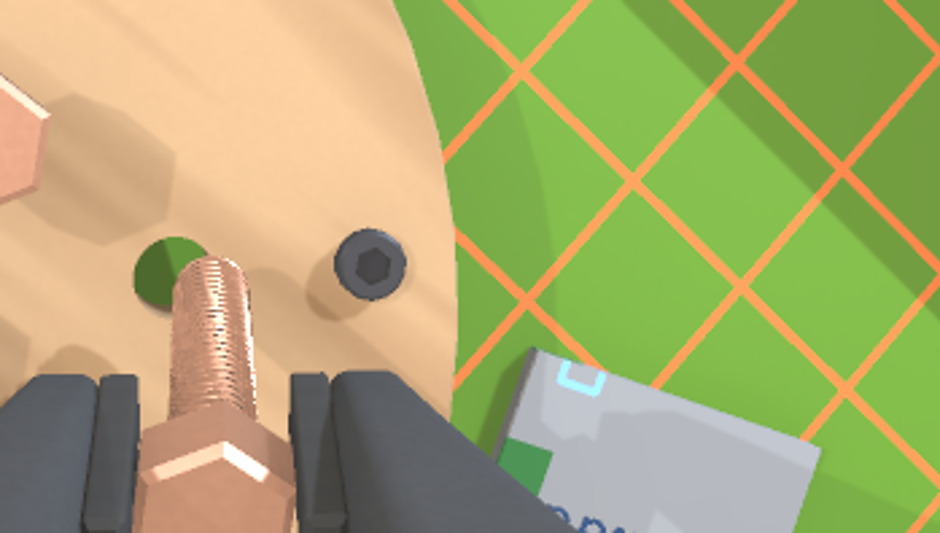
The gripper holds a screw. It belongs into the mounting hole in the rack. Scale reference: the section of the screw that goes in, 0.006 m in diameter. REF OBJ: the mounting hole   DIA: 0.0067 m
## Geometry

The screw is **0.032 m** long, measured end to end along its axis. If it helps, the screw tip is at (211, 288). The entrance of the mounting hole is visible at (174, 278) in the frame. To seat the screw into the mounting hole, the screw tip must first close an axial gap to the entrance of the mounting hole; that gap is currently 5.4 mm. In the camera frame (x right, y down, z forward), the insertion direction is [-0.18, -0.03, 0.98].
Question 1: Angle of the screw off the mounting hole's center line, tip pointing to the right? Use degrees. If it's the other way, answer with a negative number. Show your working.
Tip at (211, 288)
30 mm back along its center line: (212, 511)
If it were straight, that would be at (285, 385)
The difference has a component of 69.7 px to the left
At about 16.72 px/mm, that's 69.7 / 16.72 = 4.2 mm
Its rear end leans asin(4.2 / 30) = 8° that way, so its tip points to the right
=> 8

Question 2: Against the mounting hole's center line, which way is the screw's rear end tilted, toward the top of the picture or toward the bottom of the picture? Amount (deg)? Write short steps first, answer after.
Tip at (211, 288)
30 mm back along its center line: (212, 511)
If it were straight, that would be at (285, 385)
The difference has a component of 128.0 px toward the bottom of the picture
At about 16.79 px/mm, that's 128.0 / 16.79 = 7.6 mm
Its rear end leans asin(7.6 / 30) = 15° that way, so its tip points toward the top of the picture
=> 15° down
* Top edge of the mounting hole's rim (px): (174, 236)
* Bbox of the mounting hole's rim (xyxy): [133, 236, 215, 319]
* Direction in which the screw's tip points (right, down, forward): [-0.03, -0.28, 0.96]
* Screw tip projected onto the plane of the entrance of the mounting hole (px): (202, 276)
